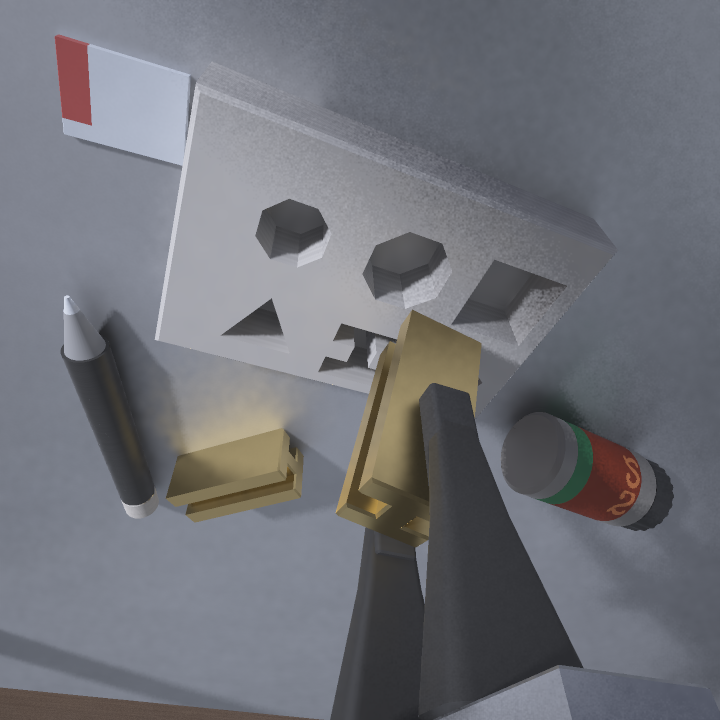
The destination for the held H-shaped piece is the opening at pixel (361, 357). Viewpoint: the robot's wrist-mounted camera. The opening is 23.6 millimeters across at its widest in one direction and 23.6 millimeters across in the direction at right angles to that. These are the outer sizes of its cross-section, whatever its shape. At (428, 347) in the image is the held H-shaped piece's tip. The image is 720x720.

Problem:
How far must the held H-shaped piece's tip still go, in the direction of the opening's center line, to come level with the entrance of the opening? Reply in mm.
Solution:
11.0 mm
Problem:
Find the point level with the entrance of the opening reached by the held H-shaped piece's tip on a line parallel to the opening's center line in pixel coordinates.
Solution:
(424, 325)
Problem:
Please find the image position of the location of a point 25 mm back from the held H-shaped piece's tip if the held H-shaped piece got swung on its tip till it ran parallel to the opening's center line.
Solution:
(440, 408)
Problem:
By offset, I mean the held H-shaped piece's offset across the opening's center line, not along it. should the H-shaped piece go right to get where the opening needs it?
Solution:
no
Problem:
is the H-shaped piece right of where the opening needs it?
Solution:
yes
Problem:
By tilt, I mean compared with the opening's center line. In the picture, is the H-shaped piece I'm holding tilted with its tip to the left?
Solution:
No
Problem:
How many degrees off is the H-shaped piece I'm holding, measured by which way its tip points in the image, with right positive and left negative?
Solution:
15°
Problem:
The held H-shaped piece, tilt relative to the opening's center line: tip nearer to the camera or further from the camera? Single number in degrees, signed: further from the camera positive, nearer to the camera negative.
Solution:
-2
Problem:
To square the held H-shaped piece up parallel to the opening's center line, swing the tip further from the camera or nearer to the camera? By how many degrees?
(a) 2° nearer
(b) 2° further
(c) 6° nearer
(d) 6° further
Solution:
b
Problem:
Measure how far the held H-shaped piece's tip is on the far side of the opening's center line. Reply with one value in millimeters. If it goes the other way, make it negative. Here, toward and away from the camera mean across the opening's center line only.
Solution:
-11.0
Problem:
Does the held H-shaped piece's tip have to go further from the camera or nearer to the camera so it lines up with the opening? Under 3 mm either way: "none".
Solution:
further
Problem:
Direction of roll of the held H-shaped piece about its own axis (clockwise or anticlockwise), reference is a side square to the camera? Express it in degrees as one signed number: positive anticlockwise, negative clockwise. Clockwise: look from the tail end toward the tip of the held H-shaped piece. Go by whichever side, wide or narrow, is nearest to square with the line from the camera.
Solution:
-21
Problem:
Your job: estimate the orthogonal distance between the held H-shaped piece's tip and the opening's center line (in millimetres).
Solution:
24.8
